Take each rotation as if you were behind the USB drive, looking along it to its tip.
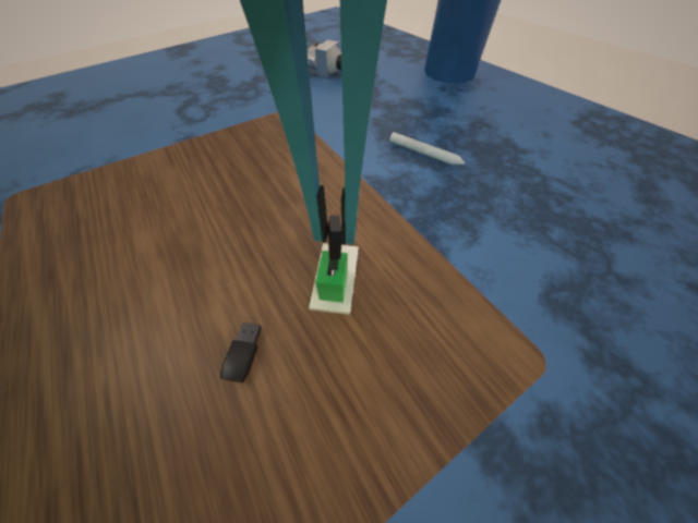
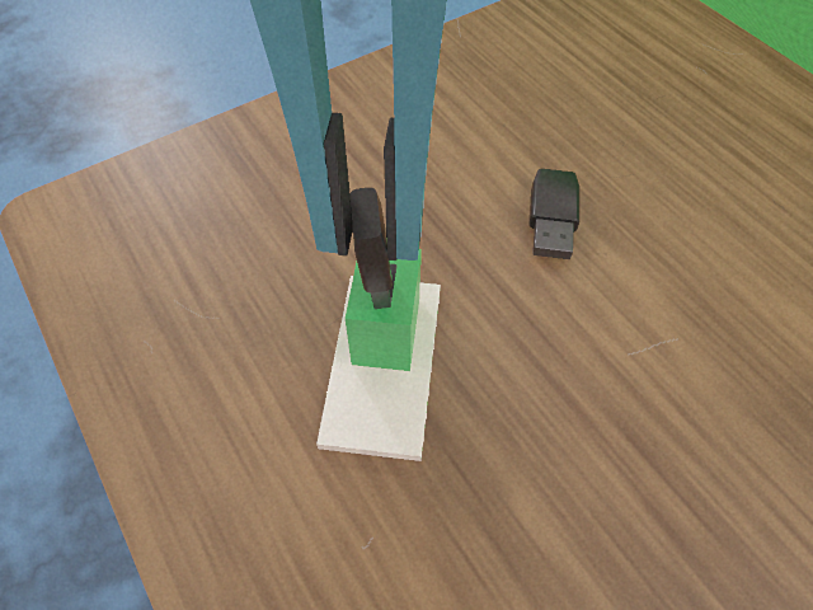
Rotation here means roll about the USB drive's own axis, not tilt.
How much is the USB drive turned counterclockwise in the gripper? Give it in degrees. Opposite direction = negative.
13.5
